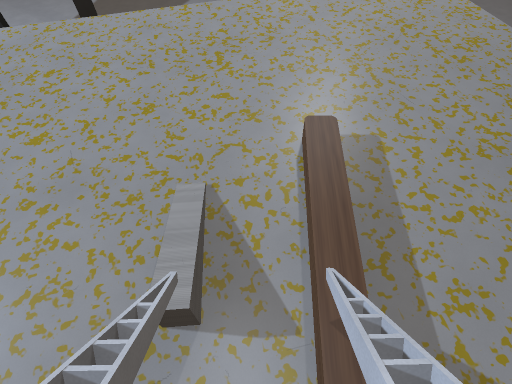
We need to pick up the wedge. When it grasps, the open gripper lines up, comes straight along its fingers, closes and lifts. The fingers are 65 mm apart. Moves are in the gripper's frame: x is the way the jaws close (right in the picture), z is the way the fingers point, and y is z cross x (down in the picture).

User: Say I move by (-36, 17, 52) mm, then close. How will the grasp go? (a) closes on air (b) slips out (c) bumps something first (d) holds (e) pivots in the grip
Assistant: d

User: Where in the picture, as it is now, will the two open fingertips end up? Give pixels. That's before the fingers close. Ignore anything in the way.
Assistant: (143, 261) and (248, 259)

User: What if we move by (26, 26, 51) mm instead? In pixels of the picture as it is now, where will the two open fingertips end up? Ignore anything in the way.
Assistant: (243, 273) and (348, 271)

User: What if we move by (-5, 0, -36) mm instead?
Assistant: (133, 331) and (333, 327)

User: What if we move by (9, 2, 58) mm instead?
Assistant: (216, 232) and (320, 230)
